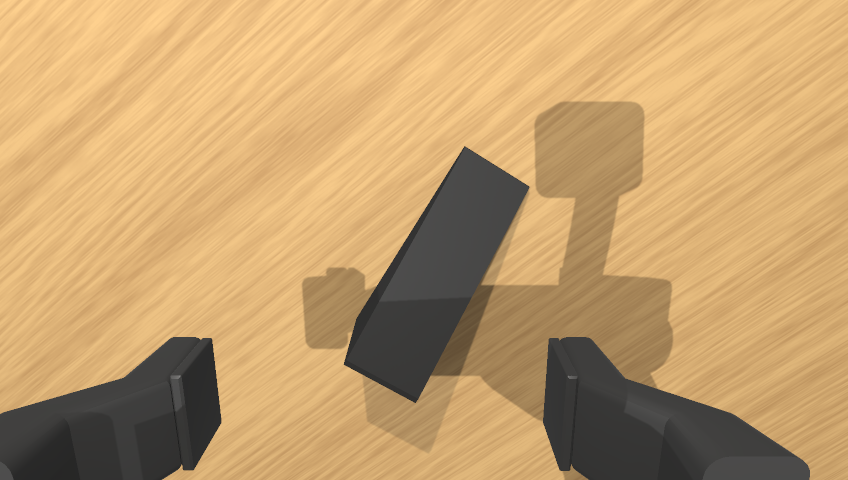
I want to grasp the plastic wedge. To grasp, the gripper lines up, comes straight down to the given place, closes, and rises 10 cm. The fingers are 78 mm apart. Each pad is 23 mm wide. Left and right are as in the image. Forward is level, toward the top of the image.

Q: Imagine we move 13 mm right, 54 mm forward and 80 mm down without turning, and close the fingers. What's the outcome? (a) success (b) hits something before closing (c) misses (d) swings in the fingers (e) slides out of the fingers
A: c
